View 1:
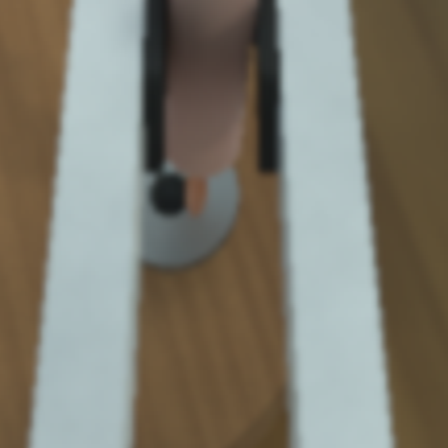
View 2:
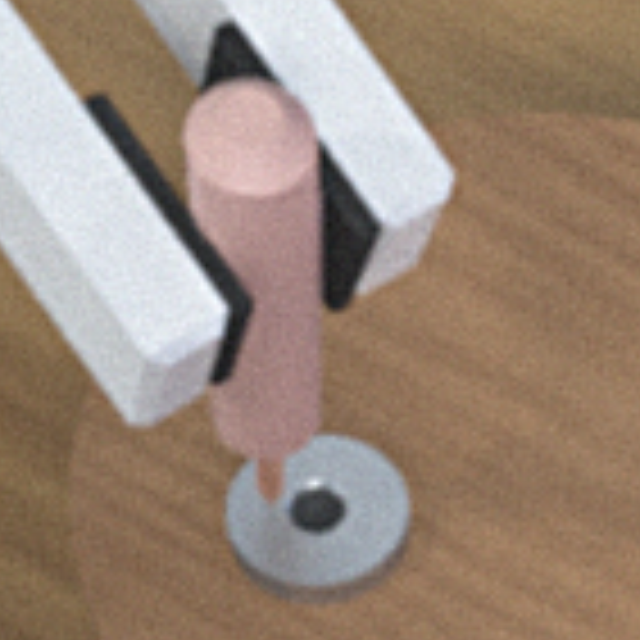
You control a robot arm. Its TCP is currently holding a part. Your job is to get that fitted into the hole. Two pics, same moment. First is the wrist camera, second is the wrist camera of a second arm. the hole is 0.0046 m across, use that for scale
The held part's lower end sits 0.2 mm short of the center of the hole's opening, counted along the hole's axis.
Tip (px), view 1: [194, 217]
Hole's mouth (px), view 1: [170, 193]
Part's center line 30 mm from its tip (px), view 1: [207, 64]
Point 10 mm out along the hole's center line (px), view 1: [168, 164]
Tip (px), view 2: [271, 504]
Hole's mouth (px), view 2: [317, 508]
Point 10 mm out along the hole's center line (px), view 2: [306, 431]
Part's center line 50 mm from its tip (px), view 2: [252, 146]
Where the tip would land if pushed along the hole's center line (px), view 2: [272, 505]
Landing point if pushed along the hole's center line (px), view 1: [194, 217]

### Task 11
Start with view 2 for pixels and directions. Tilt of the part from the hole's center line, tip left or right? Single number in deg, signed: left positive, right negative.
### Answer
3.0

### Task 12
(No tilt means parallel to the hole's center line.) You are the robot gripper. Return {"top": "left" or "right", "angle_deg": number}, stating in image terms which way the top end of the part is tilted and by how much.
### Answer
{"top": "right", "angle_deg": 3.0}

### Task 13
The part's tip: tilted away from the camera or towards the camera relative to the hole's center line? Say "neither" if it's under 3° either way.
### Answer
Away

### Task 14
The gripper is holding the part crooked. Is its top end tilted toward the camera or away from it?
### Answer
toward

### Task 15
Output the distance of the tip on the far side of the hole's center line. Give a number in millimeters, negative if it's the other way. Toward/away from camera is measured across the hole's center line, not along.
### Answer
0.9

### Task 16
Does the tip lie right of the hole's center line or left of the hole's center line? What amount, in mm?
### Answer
Left, 3.5 mm

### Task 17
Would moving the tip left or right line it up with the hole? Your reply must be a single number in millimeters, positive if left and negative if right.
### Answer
-3.5

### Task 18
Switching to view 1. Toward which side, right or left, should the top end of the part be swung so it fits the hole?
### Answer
left

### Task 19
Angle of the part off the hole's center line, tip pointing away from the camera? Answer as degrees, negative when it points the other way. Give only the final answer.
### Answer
-10.7

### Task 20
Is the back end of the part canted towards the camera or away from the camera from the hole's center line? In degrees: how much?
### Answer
Away, 10.7°
